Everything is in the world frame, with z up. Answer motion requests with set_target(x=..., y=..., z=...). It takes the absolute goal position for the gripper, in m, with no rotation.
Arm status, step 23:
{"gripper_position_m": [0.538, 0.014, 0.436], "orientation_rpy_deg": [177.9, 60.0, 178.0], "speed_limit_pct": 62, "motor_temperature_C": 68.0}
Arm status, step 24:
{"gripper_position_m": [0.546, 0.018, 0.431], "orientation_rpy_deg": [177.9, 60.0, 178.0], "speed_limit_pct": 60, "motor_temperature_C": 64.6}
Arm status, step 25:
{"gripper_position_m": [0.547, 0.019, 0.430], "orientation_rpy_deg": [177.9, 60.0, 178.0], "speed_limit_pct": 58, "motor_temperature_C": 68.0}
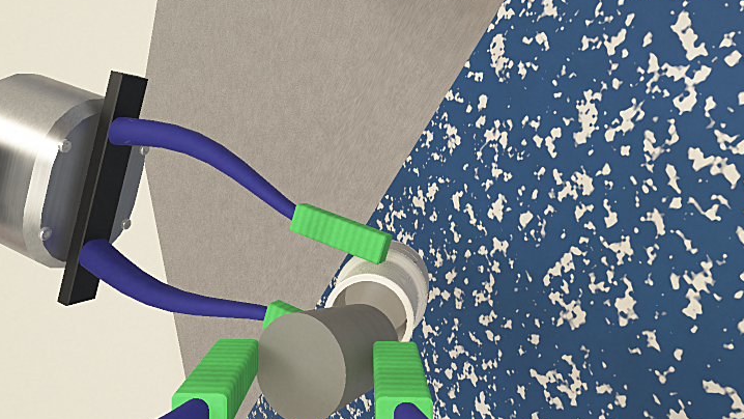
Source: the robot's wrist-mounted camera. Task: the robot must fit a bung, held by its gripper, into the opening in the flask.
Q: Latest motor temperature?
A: 68.0 C

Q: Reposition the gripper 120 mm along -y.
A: set_target(x=0.547, y=-0.101, z=0.430)

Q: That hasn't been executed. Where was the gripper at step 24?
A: [0.546, 0.018, 0.431]

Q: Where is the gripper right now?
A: [0.547, 0.019, 0.430]
